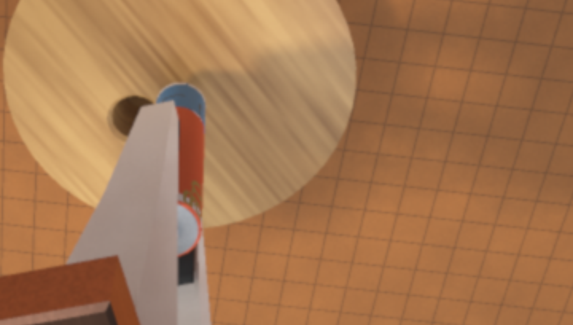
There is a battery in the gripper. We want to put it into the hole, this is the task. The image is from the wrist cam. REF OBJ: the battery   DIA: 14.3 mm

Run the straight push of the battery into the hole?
No. Swing the battery's tail end 2° further from the camera, pivoting on its tip. Move the battery 12.6 mm to the left and 13.4 mm further from the camera. Then slide it straight in.
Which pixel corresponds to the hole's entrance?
[135, 119]
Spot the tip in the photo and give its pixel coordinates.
[181, 104]
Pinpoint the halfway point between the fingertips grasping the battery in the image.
[171, 152]
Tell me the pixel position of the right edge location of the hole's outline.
[159, 123]
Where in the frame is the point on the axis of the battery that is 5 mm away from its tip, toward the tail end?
[179, 113]
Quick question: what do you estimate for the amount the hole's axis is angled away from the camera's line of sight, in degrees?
34°
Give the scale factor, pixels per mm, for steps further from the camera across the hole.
2.8
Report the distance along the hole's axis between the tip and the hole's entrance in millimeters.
9.0 mm
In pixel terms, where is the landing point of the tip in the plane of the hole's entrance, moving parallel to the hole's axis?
[182, 88]
